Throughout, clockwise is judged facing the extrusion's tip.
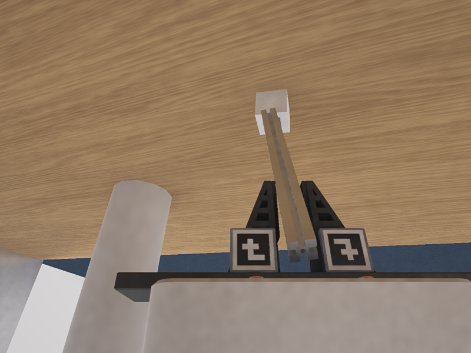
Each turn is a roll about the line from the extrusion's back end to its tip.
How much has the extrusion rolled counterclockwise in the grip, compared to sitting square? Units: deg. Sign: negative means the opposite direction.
-12
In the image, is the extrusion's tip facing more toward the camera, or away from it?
away
